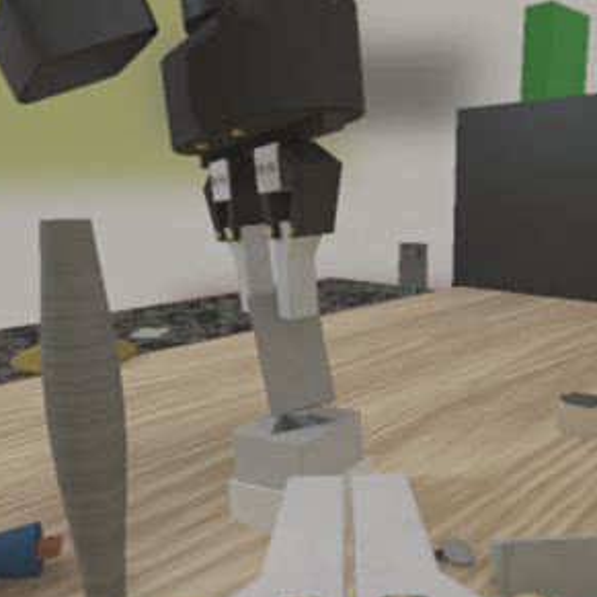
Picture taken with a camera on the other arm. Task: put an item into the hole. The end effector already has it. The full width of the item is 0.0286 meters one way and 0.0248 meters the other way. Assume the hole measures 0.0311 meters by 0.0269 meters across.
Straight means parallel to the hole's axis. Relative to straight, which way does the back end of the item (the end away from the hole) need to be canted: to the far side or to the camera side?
Camera side
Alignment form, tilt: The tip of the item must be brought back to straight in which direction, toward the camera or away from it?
The tip must be brought back 6° away from the camera.
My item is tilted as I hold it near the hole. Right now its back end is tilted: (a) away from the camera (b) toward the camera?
a
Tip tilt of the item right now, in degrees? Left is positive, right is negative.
-5°
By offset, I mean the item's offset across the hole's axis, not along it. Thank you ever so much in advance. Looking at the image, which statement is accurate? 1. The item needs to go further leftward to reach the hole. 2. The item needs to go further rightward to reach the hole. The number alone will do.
1
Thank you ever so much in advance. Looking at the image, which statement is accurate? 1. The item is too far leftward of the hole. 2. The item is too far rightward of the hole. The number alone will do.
2
